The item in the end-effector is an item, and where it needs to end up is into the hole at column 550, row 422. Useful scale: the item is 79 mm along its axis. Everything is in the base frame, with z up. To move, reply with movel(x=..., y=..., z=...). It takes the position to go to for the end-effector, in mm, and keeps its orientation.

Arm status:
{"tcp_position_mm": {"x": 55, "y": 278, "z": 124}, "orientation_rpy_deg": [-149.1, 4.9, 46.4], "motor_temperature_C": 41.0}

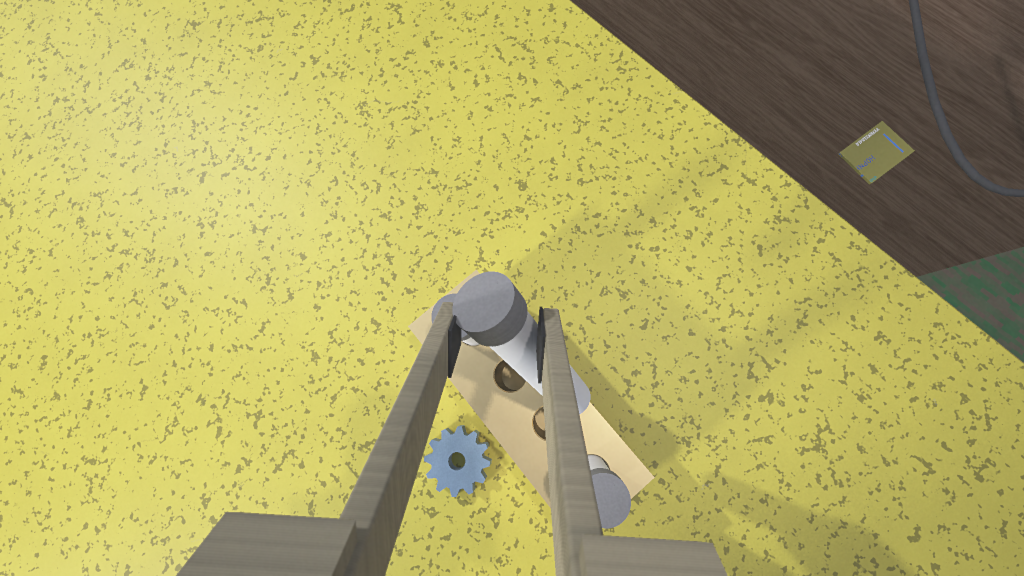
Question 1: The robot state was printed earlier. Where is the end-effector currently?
{"x": 55, "y": 278, "z": 124}
